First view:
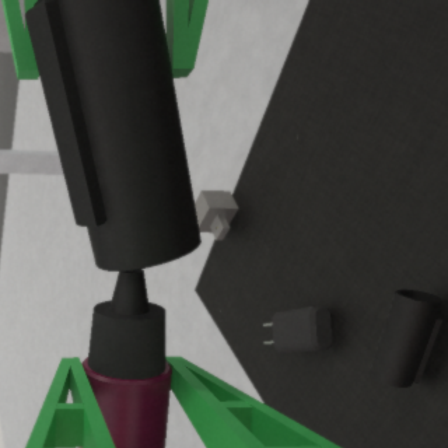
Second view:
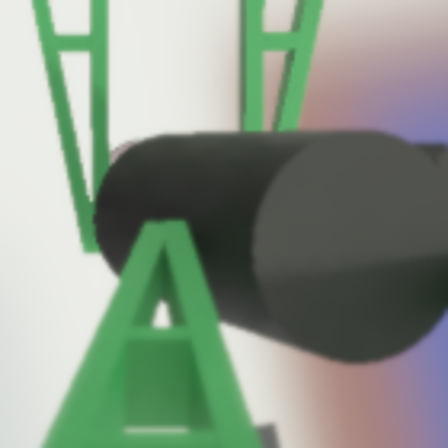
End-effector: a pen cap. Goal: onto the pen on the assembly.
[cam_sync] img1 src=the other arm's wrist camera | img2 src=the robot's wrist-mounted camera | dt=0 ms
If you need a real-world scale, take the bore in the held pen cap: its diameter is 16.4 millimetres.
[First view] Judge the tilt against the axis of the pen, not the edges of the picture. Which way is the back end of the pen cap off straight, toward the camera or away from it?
Toward the camera, by 4°.
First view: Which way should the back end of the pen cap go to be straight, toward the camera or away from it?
Away from the camera, by 4°.
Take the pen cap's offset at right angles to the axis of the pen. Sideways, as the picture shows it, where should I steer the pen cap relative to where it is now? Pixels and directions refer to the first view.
Further left
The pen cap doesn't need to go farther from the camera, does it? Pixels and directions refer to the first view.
Yes, it does.
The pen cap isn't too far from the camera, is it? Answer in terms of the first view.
No, it isn't.
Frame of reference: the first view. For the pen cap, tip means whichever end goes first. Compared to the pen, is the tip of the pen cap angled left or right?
Right.
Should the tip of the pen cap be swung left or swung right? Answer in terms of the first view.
It should be swung left.
